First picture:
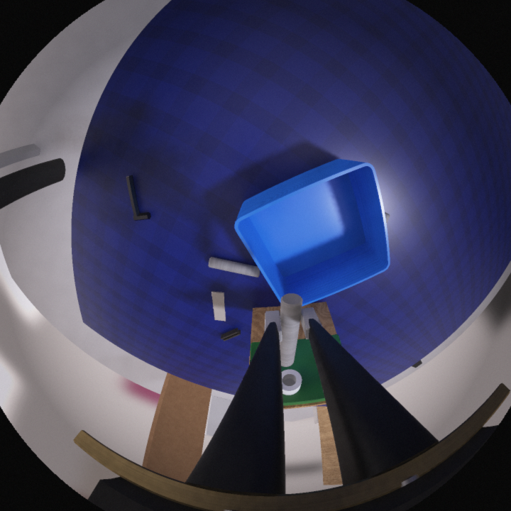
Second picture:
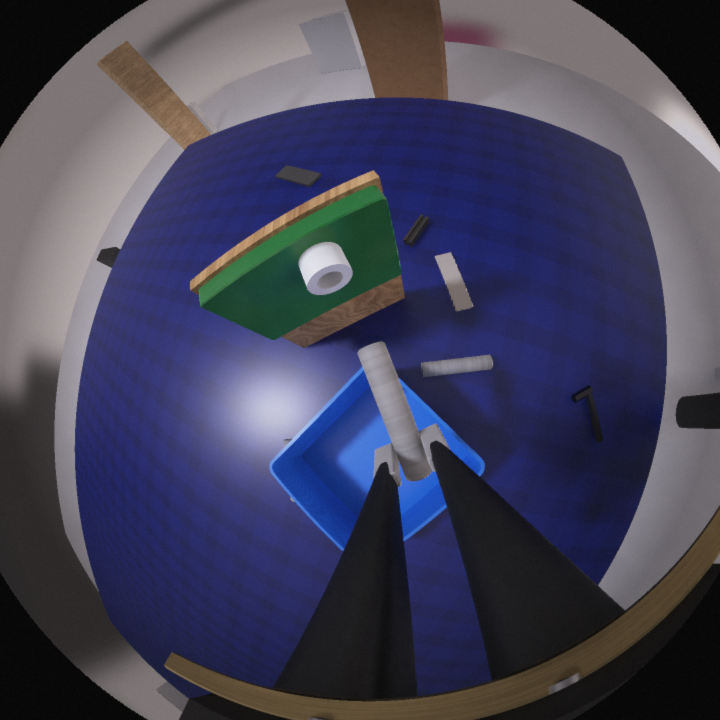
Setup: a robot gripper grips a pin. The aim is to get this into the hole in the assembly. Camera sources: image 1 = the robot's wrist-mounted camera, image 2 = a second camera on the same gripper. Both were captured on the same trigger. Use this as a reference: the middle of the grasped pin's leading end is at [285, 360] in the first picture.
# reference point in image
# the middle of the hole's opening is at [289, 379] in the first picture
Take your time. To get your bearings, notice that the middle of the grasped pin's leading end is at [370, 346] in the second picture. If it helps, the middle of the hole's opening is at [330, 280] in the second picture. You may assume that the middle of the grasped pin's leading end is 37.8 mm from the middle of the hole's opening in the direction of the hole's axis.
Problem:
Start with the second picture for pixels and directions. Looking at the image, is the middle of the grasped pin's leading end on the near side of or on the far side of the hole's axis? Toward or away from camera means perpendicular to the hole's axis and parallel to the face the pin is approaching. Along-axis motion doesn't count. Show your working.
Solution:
The second picture: tip at [370, 346], hole at [330, 280]
The first picture: tip at [285, 360], hole at [289, 379]
Let g be the gap along the axis, d the offset away from the second picture's camera, and s the offset to the right in the second picture
s ≈ 4.2 mm
In the second picture it looks 33.1 mm out along the axis: 0.84 g + 0.55 d - 0.01 s = 33.1
In the first picture it looks 15.5 mm out along the axis: 0.35 g + 0.94 d - 0.04 s = 15.5
Solving: g = 37.7 mm, d = 2.6 mm
=> far side
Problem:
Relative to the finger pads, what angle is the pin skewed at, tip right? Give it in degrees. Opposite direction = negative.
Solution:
4
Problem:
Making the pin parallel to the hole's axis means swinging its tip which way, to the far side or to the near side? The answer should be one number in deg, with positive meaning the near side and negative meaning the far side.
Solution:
-9
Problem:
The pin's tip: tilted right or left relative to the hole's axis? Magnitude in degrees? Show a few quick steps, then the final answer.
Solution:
Tip at [370, 346]
50 mm back along its center line: [410, 451]
If it were straight, that would be at [417, 452]
The difference has a component of 5.6 px left
At about 2.34 px/mm, that's 5.6 / 2.34 = 2.4 mm
Its tail end leans asin(2.4 / 50) = 3° that way, so its tip points right
=> 3° right
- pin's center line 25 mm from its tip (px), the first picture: [288, 341]
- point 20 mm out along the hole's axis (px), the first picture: [290, 372]
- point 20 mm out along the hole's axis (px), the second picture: [345, 314]
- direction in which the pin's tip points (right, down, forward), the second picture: [-0.36, -0.93, 0.10]
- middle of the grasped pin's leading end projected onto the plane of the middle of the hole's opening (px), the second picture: [339, 279]
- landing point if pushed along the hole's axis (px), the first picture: [285, 377]
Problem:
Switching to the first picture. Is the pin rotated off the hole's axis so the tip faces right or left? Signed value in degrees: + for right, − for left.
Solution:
-3
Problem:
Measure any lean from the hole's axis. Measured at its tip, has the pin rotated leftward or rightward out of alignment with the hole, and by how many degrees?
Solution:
Leftward, 3°
